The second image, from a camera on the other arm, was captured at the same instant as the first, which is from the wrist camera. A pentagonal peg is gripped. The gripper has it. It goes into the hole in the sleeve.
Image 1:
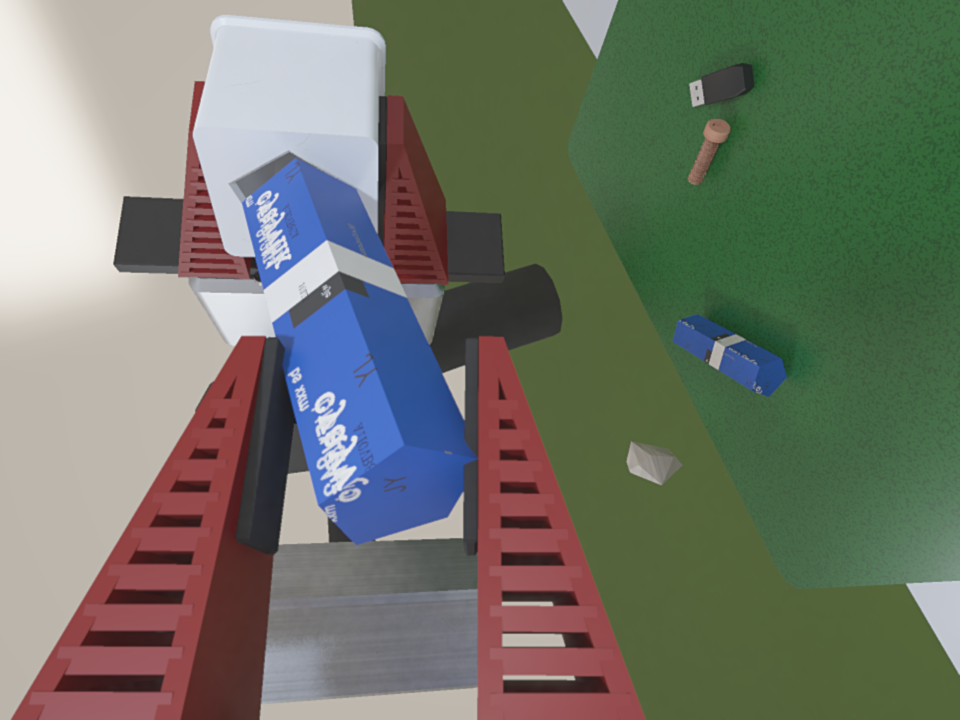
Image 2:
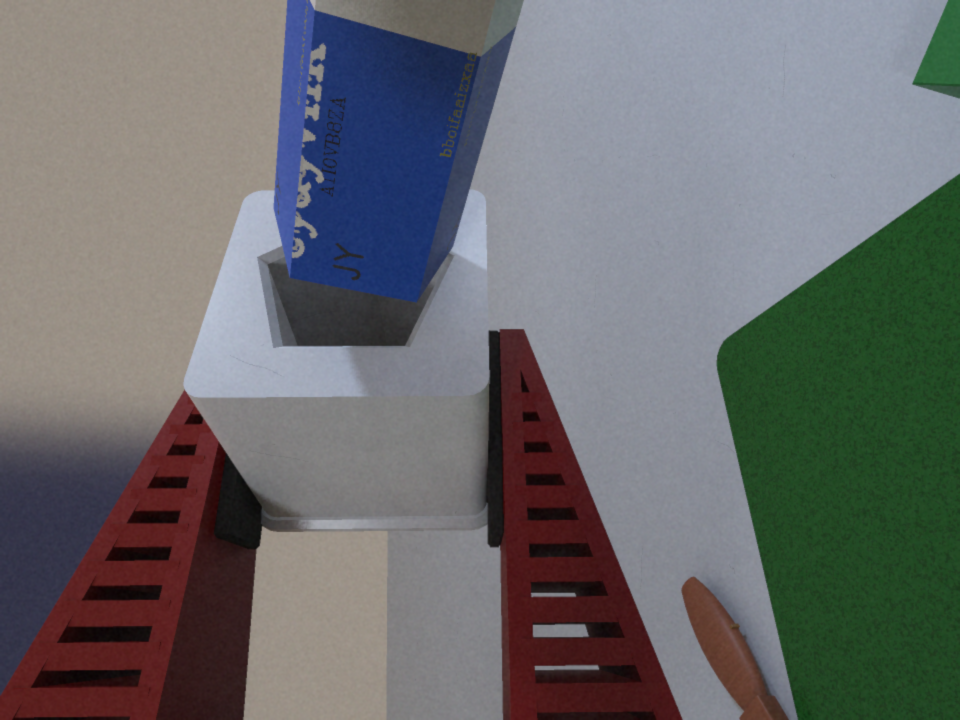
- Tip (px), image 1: [302, 211]
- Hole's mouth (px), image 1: [295, 201]
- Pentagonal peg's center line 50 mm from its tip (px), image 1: [364, 384]
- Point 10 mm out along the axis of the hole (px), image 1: [292, 236]
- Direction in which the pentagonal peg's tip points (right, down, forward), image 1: [-0.37, -0.70, 0.62]
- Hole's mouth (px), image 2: [352, 279]
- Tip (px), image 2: [363, 243]
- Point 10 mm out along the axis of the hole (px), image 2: [338, 218]
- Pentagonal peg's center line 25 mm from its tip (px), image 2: [400, 31]
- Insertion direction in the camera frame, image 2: [0.00, 0.60, 0.80]
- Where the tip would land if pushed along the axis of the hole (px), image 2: [368, 269]
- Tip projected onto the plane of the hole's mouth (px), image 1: [303, 195]
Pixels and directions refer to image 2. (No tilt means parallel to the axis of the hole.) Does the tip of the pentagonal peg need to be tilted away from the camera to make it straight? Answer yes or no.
yes
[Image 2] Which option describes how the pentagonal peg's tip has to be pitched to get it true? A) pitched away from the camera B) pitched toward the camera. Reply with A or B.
A
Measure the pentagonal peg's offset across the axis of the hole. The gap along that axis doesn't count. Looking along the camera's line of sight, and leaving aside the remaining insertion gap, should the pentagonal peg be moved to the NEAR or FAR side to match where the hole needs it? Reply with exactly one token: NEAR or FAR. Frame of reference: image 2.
NEAR
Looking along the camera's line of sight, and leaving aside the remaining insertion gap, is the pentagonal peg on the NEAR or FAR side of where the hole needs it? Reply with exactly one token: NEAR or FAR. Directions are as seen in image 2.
FAR
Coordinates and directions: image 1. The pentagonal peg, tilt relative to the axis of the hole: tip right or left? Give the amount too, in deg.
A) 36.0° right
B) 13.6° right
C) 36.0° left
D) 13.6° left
D
